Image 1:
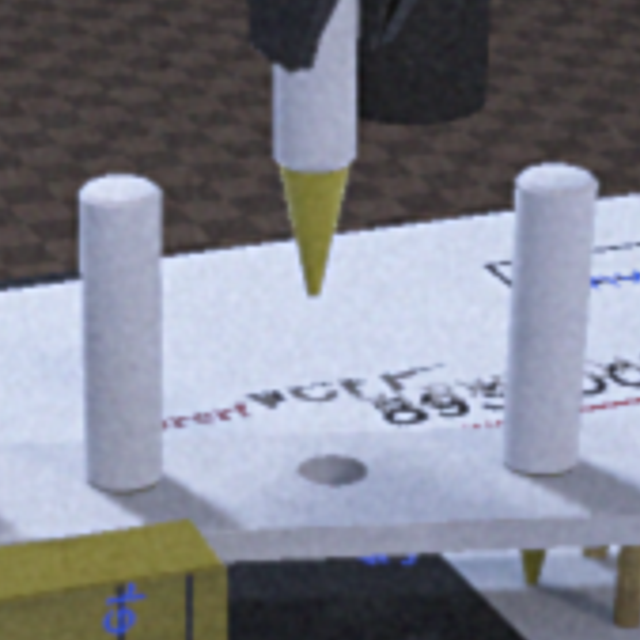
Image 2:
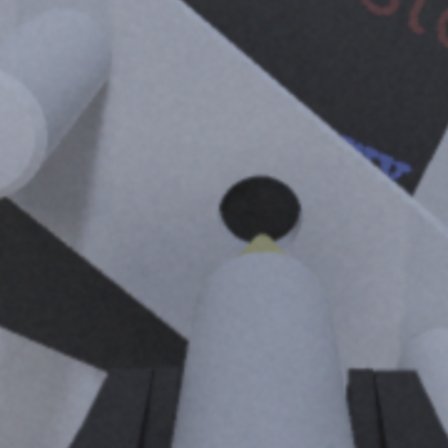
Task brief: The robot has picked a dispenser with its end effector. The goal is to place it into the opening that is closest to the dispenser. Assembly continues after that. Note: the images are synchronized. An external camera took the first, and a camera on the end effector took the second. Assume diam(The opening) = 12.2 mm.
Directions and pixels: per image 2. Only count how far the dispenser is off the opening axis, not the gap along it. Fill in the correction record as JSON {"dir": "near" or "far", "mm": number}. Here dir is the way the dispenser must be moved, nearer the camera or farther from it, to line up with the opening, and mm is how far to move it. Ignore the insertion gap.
{"dir": "far", "mm": 6}
